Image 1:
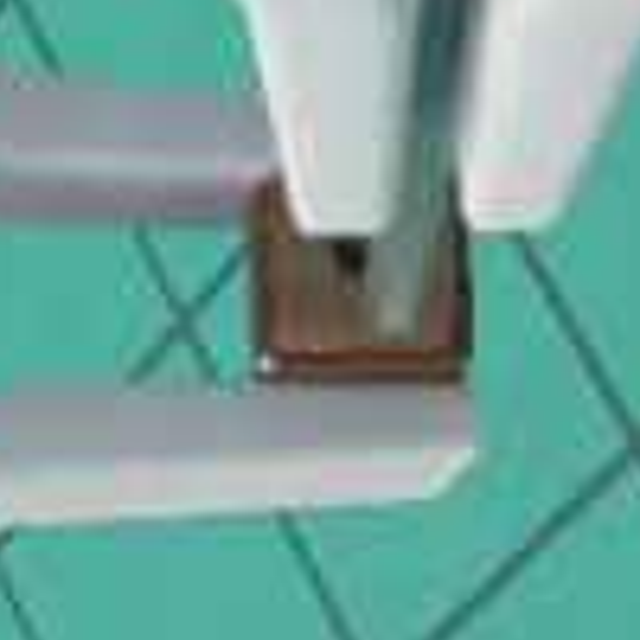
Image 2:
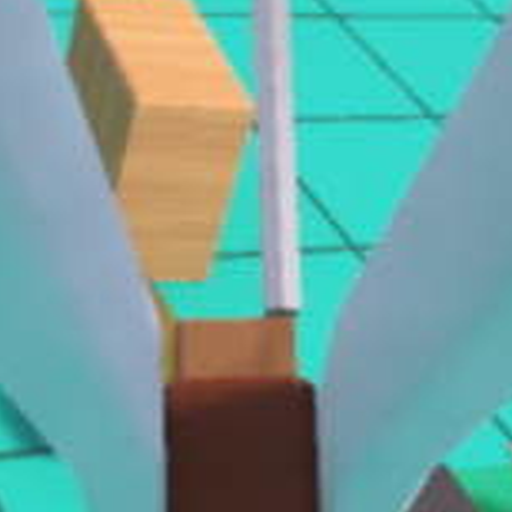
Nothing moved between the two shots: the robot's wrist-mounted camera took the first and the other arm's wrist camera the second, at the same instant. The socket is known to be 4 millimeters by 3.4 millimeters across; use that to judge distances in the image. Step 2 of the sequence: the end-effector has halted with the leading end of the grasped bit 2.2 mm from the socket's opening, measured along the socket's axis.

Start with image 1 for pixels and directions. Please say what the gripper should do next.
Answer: Move the grasped bit 2.2 mm left and 4.3 mm away from the camera. Then slide it straight in.
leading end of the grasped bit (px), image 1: (393, 308)
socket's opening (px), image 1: (362, 245)
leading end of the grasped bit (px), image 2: (282, 315)
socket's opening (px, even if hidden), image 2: (232, 335)
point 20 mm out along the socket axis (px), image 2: (225, 123)
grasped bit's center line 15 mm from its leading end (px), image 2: (276, 157)
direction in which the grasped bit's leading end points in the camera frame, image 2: [0.02, 0.98, -0.18]
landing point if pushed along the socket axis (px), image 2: (283, 338)
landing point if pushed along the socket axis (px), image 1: (391, 318)
